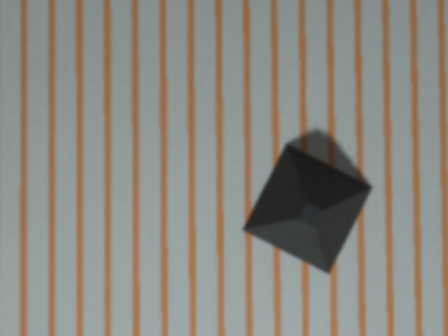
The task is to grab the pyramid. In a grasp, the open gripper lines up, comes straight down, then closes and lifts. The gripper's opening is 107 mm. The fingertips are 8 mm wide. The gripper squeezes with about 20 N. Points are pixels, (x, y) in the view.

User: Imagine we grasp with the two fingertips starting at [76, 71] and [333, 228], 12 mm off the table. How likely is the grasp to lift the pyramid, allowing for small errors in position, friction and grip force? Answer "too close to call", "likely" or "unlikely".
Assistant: too close to call
